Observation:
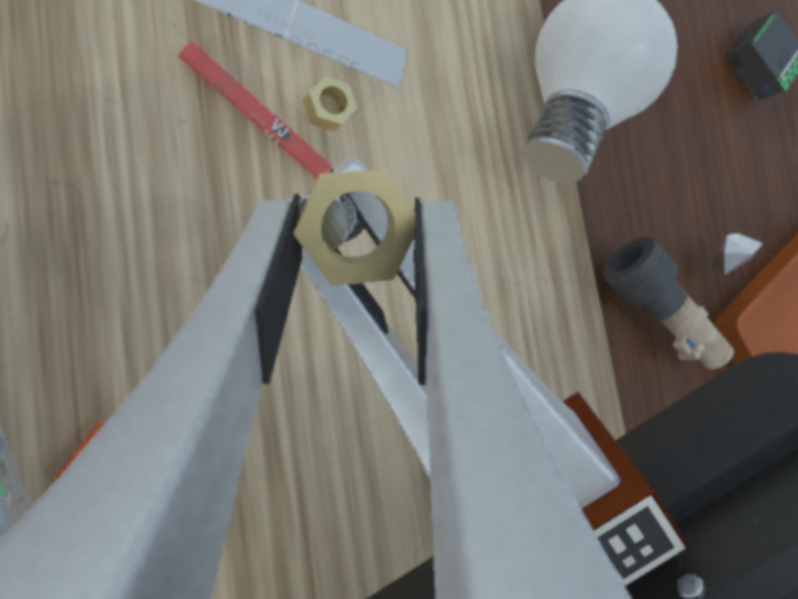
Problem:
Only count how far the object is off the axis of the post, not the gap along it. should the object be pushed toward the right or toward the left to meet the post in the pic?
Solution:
toward the left
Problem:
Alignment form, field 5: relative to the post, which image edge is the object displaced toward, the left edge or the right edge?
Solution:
Right edge
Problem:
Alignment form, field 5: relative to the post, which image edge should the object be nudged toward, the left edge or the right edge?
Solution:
Left edge
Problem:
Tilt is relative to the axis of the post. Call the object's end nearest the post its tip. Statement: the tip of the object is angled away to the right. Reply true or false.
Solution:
false
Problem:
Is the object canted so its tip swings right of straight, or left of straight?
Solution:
Left
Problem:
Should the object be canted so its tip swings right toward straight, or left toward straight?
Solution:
Right
